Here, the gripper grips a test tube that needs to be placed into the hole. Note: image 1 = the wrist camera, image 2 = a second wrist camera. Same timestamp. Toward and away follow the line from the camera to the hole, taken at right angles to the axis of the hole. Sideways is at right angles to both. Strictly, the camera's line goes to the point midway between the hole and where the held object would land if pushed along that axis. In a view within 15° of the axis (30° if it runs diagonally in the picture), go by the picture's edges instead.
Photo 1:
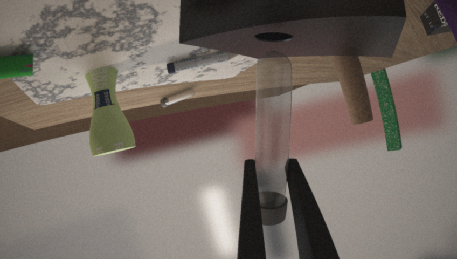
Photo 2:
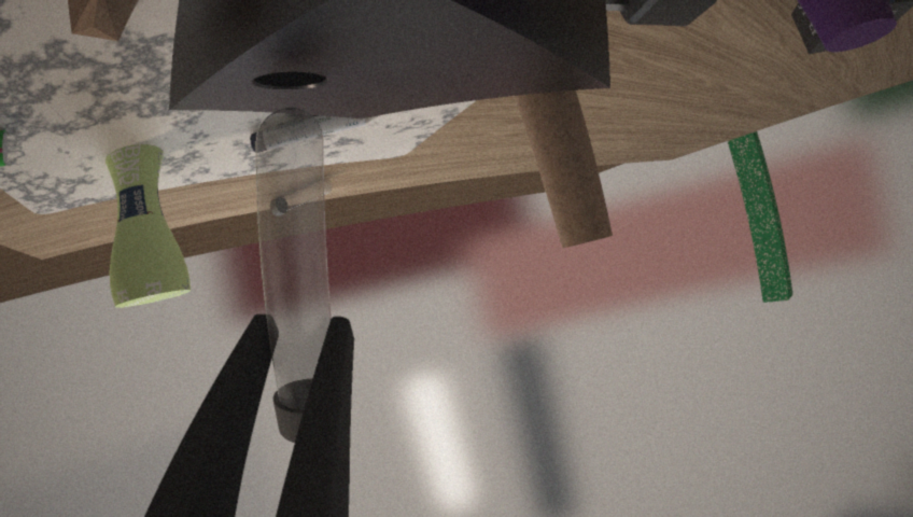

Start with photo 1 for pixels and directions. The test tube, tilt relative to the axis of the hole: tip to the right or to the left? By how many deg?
0°
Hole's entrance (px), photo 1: (273, 37)
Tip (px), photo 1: (274, 51)
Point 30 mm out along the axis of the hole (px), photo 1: (273, 103)
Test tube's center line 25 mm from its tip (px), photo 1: (273, 106)
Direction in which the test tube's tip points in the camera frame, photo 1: [0.00, -0.98, -0.18]
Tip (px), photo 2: (289, 108)
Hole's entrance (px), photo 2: (290, 81)
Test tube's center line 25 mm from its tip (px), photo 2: (291, 214)
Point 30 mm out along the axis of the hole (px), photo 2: (290, 207)
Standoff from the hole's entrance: 7 mm
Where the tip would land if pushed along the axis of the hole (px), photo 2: (290, 81)
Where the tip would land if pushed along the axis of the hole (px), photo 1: (273, 37)
